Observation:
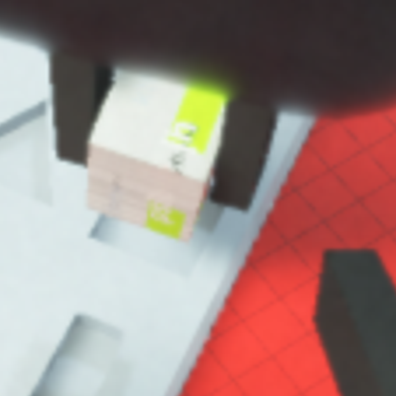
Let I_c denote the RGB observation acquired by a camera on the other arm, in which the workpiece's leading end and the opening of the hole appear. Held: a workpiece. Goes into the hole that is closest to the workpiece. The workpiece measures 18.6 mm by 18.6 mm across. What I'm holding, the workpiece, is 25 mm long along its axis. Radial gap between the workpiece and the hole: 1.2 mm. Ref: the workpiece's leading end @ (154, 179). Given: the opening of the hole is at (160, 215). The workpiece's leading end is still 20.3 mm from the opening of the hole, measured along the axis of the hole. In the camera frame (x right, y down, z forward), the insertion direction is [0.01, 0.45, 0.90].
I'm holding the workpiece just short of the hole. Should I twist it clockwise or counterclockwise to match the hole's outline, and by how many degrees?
Clockwise, 6 degrees.
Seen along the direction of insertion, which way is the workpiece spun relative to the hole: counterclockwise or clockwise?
It's spun counterclockwise.
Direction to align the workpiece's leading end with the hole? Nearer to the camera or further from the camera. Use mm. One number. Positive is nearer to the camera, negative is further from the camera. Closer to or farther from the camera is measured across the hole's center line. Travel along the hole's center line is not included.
-6
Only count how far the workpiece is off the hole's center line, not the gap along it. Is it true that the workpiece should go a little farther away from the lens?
Yes
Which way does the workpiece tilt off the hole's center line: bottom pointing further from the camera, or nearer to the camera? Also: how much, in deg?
9° further
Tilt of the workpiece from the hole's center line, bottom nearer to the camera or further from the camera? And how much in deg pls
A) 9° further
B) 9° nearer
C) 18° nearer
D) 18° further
A
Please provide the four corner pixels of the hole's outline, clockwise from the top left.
(134, 154), (232, 194), (188, 279), (87, 236)
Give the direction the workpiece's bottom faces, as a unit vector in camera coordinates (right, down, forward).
[0.01, 0.30, 0.95]
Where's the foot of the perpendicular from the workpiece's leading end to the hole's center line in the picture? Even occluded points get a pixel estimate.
(169, 152)
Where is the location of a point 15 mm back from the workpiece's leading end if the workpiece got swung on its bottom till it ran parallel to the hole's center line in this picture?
(161, 127)
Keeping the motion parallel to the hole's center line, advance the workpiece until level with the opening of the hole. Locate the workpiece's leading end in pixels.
(146, 240)
